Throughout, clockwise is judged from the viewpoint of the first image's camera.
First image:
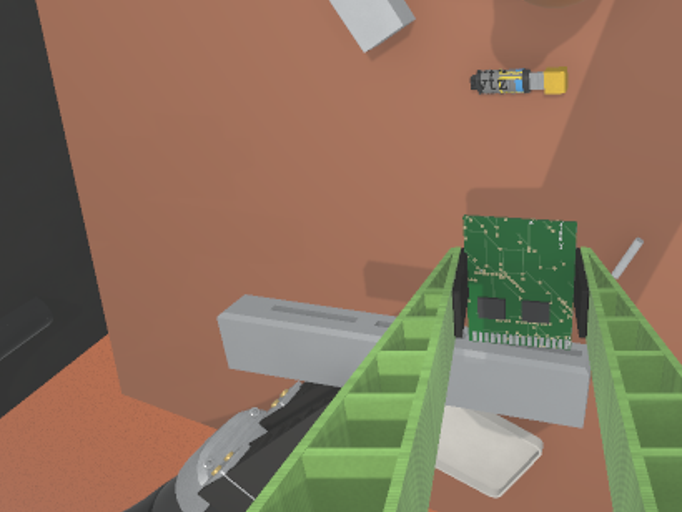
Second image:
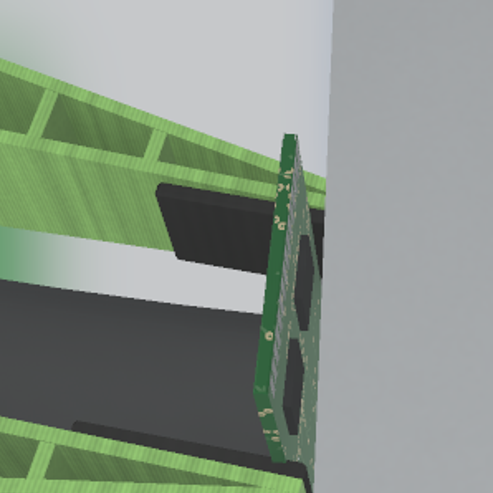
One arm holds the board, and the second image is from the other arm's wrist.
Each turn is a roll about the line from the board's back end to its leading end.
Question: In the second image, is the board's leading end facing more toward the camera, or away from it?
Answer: toward
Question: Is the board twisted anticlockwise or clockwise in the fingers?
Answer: clockwise
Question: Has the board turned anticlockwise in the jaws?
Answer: no
